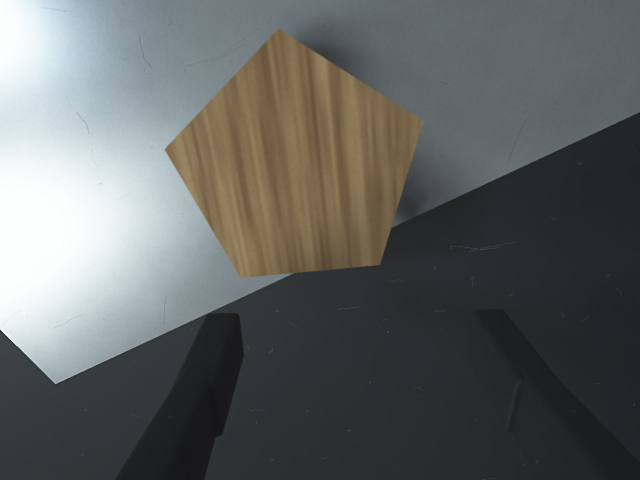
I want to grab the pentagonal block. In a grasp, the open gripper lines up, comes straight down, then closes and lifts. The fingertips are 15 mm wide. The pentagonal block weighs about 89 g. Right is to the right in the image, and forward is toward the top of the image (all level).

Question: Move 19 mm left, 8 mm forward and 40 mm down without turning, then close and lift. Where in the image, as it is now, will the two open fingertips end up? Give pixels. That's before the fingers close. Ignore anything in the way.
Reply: (211, 257) and (388, 255)

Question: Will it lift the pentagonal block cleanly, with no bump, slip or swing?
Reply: Yes

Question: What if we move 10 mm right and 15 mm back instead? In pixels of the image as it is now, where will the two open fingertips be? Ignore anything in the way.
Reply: (275, 372) and (490, 369)

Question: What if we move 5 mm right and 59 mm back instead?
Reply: (267, 463) and (457, 461)

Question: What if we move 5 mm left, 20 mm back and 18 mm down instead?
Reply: (241, 350) and (430, 347)

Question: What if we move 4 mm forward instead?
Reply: (241, 324) and (468, 321)
